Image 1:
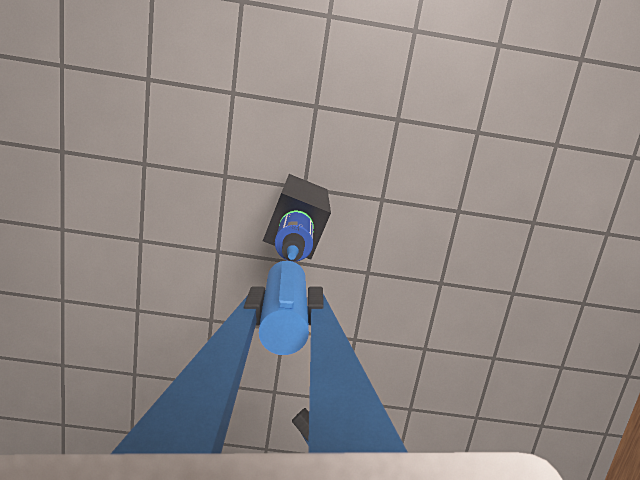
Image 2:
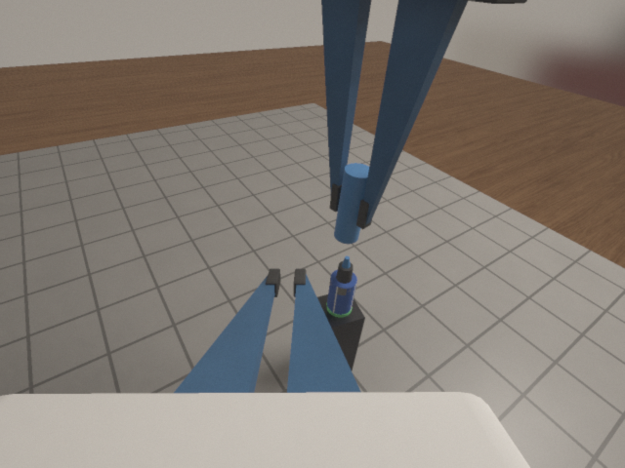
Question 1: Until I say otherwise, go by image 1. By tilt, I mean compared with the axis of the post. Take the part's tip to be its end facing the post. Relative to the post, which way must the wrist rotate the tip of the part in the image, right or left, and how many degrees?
Right, 2.4 degrees
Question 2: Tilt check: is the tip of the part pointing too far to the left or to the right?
left
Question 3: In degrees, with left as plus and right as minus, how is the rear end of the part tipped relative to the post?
-2.4°
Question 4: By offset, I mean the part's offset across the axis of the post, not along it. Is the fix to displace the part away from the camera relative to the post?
No
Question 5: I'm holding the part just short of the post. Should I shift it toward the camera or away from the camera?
I should shift it toward the camera.
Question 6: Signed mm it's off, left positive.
0.7 mm
